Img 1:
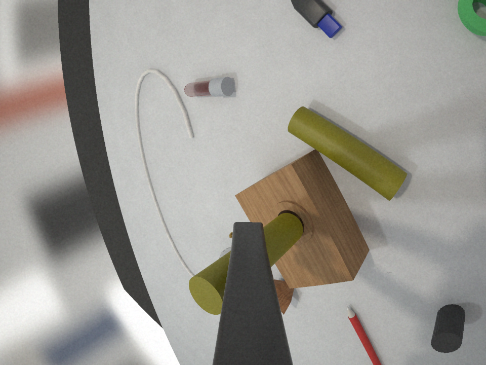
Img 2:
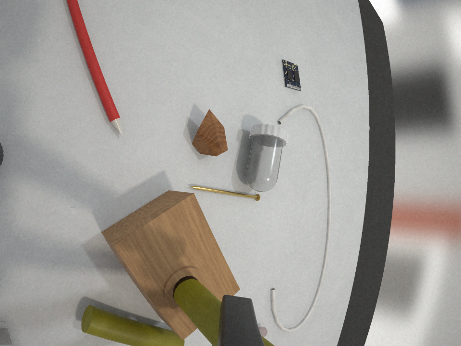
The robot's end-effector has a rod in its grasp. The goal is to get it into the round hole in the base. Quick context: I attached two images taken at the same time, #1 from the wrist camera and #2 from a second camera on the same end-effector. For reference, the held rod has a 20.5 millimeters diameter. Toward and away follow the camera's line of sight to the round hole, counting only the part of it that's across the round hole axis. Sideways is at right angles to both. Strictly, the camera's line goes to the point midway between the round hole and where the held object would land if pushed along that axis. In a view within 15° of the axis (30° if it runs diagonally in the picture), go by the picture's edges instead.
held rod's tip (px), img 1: (288, 227)
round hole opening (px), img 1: (290, 224)
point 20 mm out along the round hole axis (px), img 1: (273, 239)
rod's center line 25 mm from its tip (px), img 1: (269, 244)
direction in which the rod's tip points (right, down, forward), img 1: [0.58, -0.26, 0.77]
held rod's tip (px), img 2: (188, 292)
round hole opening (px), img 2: (187, 290)
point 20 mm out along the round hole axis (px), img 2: (204, 302)
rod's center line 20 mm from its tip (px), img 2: (203, 309)
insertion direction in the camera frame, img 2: [-0.64, 0.01, 0.77]
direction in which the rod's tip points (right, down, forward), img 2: [-0.56, -0.11, 0.82]
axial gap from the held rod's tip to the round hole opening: 4 mm
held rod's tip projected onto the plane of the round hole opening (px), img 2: (185, 290)
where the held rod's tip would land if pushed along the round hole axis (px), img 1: (291, 224)
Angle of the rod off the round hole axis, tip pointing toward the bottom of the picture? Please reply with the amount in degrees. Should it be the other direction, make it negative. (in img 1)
+1
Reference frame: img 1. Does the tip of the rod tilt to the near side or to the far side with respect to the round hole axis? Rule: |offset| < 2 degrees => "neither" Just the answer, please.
far side
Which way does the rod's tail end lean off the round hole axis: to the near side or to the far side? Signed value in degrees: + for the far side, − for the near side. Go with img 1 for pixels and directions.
-8
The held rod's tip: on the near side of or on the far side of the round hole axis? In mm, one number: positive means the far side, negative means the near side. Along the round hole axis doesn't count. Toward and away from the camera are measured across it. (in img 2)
-1
